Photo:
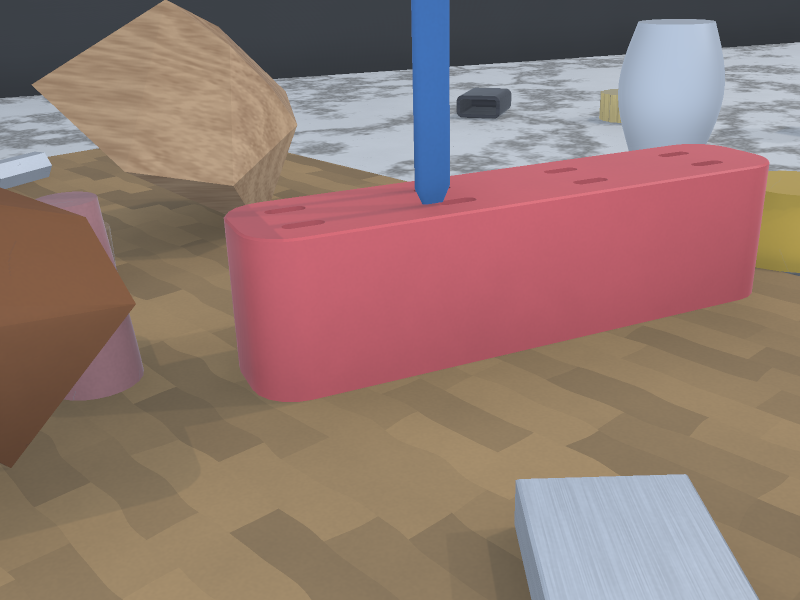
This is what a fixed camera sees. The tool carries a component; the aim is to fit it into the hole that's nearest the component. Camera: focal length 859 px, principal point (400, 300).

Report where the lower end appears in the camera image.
(432, 202)
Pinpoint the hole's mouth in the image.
(457, 201)
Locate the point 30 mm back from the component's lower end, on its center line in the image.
(431, 75)
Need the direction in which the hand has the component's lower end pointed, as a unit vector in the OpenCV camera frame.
[0.02, 0.93, 0.37]
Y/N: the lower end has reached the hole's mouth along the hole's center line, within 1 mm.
yes
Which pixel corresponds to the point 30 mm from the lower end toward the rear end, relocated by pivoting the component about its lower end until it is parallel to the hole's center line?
(431, 75)
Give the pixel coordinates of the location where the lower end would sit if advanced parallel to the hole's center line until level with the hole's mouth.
(432, 205)
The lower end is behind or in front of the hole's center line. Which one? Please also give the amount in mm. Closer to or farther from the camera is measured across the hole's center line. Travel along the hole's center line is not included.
in front, 3.4 mm
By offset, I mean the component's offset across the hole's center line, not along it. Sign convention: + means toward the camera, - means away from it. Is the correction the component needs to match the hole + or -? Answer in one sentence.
The correction is -.
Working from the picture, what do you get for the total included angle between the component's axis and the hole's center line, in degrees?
0.0°
